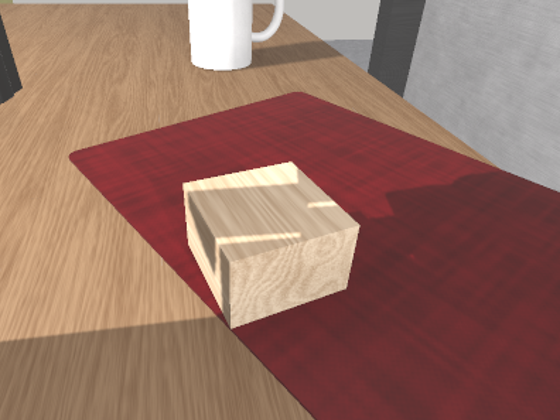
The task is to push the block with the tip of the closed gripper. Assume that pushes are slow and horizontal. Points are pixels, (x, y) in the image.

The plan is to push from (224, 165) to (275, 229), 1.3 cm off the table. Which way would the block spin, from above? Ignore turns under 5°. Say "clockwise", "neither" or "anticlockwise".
clockwise
